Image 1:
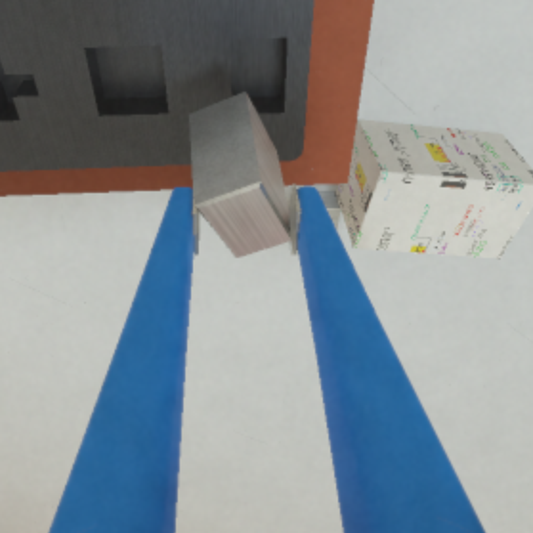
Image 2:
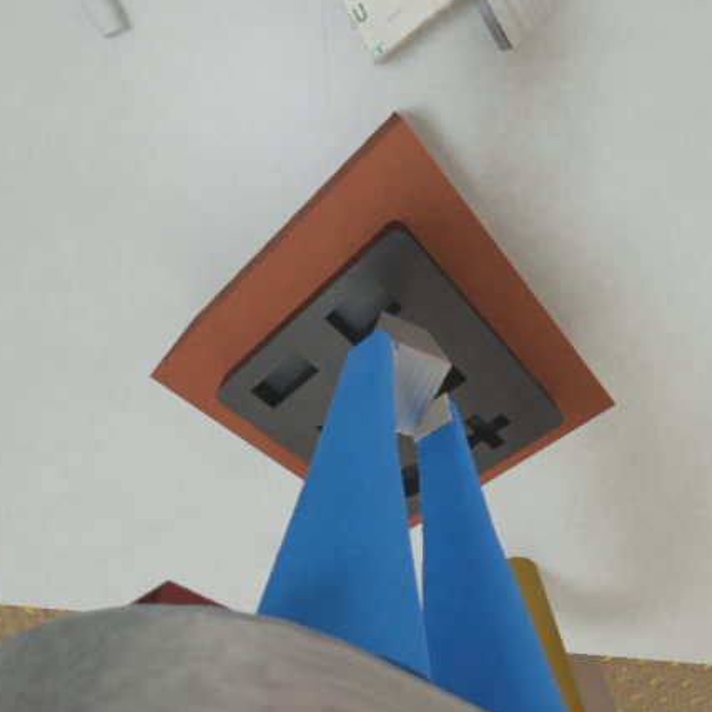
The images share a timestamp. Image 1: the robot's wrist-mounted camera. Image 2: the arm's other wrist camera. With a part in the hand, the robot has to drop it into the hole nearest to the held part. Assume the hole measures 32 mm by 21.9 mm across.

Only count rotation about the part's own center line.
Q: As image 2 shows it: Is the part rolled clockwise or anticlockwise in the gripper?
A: anticlockwise
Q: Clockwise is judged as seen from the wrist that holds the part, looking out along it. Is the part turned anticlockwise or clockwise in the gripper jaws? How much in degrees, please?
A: anticlockwise, 23.8°
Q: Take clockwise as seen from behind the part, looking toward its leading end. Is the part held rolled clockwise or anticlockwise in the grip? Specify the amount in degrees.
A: anticlockwise, 23.8°
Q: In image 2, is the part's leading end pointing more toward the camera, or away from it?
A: away
